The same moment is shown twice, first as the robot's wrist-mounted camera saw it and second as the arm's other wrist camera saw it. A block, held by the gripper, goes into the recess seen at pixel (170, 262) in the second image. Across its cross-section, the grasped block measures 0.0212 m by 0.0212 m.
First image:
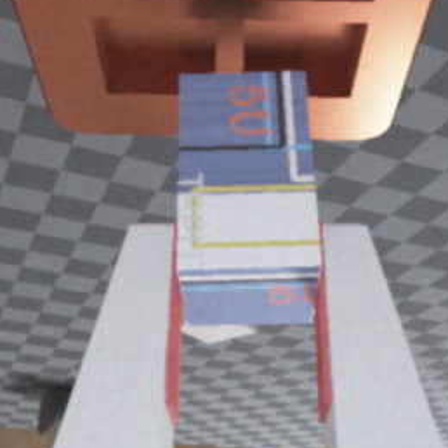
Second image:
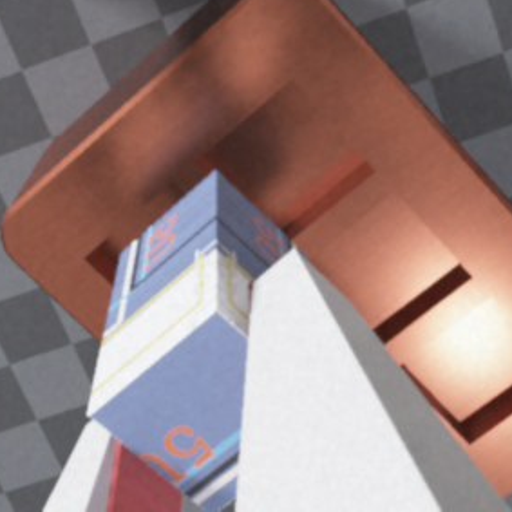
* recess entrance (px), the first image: [301, 62]
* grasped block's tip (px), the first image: [242, 112]
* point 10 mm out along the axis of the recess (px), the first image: [302, 105]
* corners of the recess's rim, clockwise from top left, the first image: [244, 20], [369, 22], [351, 98], [241, 96]
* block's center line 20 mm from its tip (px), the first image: [246, 205]
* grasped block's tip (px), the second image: [214, 254]
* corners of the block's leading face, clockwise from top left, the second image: [121, 252], [215, 169], [307, 255], [212, 333]
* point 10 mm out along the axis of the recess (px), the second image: [166, 291]
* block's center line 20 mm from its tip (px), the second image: [214, 329]
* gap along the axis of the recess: 11.5 mm
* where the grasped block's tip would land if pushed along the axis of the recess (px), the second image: [215, 224]
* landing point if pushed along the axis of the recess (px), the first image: [243, 61]
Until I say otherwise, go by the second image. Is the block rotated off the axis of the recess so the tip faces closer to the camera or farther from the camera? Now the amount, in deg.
3.5° closer
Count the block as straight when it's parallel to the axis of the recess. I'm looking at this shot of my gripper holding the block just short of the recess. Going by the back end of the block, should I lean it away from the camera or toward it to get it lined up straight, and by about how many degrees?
Toward the camera, 3.5°
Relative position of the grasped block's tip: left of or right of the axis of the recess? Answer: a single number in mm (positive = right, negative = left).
7.2
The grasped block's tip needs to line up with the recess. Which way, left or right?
left
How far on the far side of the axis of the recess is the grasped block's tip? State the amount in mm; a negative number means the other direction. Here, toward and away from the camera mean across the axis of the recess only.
-8.1
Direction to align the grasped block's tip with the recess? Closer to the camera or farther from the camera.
farther
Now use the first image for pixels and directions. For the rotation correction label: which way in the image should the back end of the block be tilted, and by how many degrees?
Left, 2.1°
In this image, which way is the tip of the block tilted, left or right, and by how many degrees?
Left, 2.1 degrees
